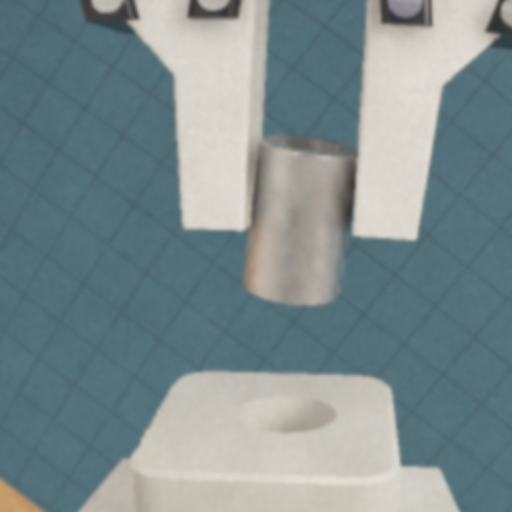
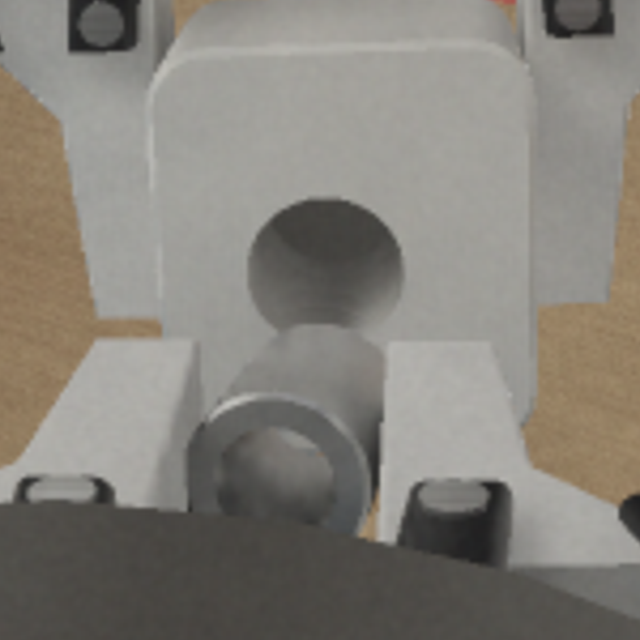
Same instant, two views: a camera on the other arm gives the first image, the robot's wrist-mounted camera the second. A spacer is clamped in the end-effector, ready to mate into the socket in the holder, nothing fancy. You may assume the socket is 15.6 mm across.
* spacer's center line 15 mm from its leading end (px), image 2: [291, 456]
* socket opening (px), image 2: [325, 273]
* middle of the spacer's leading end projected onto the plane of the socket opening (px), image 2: [327, 330]
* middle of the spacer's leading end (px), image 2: [321, 405]
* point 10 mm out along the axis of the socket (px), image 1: [287, 351]
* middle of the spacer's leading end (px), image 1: [291, 286]

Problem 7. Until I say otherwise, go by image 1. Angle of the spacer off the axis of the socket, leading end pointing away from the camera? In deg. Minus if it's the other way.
8

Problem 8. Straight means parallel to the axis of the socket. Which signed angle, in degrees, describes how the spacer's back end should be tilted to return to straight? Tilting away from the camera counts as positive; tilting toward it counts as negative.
+8°
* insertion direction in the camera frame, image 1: [-0.04, 0.92, 0.39]
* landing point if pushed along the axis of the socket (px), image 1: [290, 399]
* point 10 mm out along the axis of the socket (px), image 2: [322, 308]
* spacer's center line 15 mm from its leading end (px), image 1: [304, 193]

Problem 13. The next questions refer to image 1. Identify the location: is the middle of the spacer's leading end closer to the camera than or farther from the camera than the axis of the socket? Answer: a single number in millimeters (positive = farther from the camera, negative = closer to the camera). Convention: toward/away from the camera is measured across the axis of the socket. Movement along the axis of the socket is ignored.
5.9

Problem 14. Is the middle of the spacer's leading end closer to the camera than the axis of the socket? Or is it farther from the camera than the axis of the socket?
farther
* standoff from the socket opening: 18.9 mm
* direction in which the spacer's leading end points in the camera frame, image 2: [0.05, -0.18, 0.98]
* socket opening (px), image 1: [286, 413]

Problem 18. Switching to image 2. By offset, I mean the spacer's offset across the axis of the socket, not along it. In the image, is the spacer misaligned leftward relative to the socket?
No

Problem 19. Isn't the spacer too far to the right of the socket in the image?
Yes
